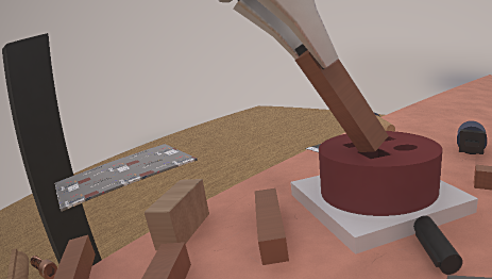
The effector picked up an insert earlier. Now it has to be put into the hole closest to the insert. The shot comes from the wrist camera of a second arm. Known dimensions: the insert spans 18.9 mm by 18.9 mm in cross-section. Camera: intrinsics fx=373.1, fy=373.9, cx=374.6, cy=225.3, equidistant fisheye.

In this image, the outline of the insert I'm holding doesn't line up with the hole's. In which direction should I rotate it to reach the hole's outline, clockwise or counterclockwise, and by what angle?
Clockwise, 15°.

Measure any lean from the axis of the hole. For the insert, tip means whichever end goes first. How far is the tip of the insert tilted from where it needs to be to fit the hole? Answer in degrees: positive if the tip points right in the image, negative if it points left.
+30°

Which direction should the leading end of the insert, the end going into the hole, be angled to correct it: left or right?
left

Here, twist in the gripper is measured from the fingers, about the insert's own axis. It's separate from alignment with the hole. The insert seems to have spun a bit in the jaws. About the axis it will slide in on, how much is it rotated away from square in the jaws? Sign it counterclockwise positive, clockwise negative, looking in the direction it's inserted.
15°

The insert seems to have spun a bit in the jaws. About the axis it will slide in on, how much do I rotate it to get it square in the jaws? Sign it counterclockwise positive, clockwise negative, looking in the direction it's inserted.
-15°

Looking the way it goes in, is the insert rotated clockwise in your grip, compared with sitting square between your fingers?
No

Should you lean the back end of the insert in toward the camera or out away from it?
away

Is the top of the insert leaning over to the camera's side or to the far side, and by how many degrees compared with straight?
To the camera's side, 11 degrees.

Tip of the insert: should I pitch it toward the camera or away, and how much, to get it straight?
Toward, 11°
